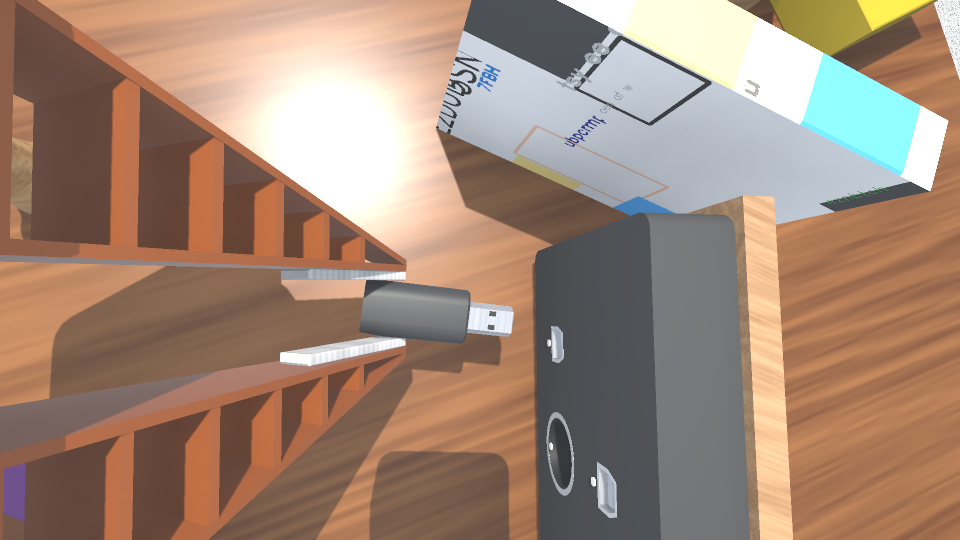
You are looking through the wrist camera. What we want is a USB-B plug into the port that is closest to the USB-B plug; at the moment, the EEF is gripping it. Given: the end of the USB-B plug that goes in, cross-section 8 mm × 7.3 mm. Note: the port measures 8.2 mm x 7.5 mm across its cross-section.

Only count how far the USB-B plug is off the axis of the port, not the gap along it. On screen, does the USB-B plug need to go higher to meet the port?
No

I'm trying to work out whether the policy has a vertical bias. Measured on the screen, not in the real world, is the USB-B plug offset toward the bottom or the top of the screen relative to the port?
Top

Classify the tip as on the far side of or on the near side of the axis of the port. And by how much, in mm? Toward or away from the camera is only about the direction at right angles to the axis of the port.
5 mm to the near side

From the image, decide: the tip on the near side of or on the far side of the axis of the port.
near side

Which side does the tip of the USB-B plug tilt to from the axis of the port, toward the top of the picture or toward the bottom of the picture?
down

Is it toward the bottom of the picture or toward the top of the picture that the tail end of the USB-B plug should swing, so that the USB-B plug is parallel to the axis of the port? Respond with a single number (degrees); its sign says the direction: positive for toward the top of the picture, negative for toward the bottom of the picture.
-7

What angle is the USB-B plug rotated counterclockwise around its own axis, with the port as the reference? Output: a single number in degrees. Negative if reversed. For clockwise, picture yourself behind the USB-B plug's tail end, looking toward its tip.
-3

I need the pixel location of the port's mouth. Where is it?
[557, 344]

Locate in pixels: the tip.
[509, 321]

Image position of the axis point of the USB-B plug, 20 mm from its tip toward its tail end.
[435, 313]

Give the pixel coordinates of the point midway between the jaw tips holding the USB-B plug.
[393, 308]

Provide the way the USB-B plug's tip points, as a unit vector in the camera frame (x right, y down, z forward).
[0.98, 0.12, 0.18]

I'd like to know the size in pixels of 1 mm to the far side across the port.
1.2

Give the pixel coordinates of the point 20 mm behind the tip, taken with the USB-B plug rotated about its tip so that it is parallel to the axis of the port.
[435, 322]

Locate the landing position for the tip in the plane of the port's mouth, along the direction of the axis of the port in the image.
[562, 321]

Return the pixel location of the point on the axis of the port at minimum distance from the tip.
[505, 345]
